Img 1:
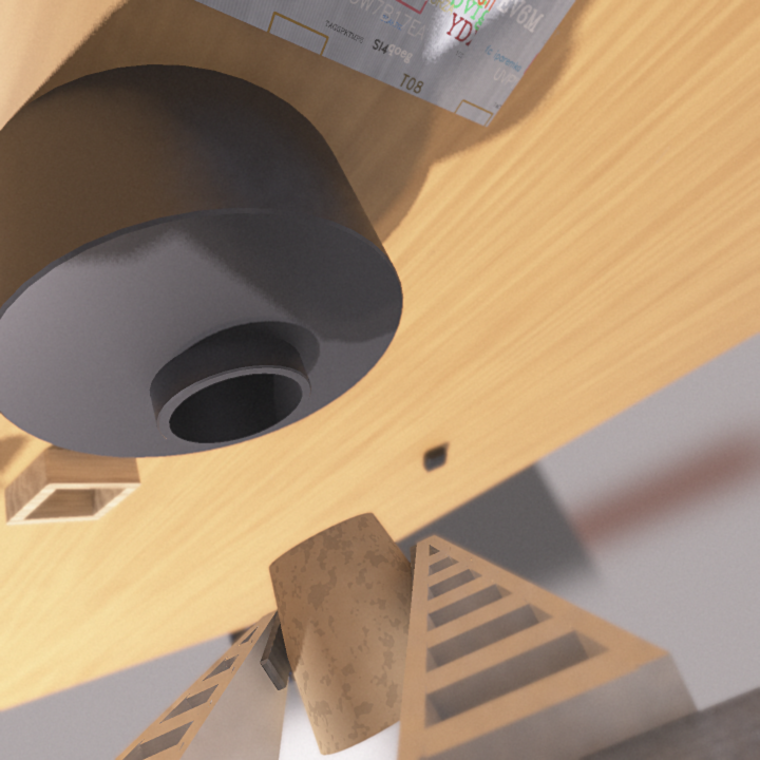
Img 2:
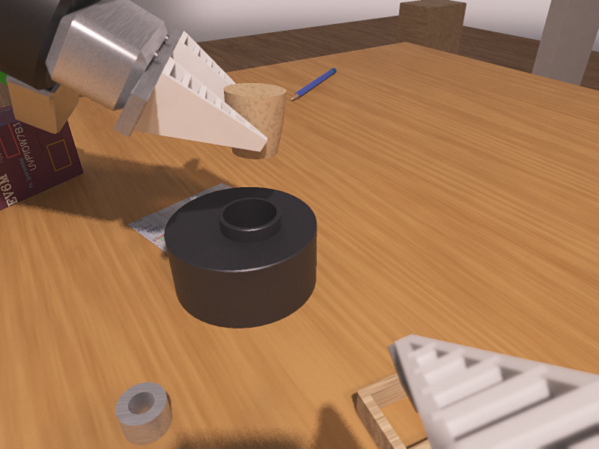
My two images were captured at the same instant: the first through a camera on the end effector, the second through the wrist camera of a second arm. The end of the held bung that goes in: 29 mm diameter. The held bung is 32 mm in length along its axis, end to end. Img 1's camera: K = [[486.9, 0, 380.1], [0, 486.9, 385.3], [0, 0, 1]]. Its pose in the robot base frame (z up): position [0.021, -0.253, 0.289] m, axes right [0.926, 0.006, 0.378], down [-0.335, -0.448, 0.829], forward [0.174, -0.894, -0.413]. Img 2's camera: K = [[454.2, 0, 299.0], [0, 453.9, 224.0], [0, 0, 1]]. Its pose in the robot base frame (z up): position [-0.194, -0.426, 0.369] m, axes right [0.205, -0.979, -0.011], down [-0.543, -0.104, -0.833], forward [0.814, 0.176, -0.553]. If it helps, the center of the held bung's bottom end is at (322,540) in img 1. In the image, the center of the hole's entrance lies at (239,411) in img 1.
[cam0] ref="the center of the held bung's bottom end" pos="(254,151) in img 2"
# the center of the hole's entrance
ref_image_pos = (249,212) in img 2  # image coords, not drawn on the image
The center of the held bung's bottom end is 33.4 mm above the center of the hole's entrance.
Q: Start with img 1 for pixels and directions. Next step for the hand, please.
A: Tilt the held bung's rear end 5.8° left and 2.0° toward the camera, pivoting on its leading end. Shift the held bung 8.3 mm left and 2.1 mm toward the camera. Then guide it straight in.

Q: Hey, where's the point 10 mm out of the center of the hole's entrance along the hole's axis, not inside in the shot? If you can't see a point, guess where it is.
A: (251,450)

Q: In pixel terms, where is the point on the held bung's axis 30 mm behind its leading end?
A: (391,691)

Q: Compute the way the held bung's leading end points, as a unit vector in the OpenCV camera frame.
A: [-0.47, -0.81, 0.36]

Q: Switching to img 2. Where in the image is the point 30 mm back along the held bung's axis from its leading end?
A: (255,93)

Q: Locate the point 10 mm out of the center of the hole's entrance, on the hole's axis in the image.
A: (248,197)

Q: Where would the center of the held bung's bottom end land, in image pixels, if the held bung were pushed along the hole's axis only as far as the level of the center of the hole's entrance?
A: (258,205)

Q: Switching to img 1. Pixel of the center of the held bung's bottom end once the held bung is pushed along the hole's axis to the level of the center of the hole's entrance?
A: (275,403)

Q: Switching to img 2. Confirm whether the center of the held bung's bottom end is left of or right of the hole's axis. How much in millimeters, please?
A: right, 5.2 mm

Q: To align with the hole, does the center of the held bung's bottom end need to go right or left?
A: left
